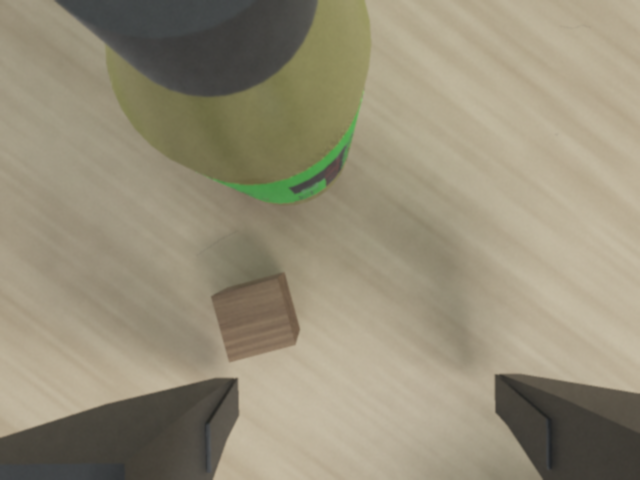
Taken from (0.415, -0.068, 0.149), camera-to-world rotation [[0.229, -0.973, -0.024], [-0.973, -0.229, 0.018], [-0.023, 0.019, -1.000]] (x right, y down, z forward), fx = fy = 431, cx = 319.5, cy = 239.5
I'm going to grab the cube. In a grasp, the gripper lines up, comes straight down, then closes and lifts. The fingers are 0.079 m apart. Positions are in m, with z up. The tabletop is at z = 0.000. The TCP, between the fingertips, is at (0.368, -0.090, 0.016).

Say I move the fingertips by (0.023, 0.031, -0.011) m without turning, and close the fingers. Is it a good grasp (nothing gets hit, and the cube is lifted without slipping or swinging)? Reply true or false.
true

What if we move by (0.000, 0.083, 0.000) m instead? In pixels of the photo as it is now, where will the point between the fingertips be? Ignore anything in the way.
(107, 332)

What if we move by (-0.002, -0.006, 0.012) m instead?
(388, 425)
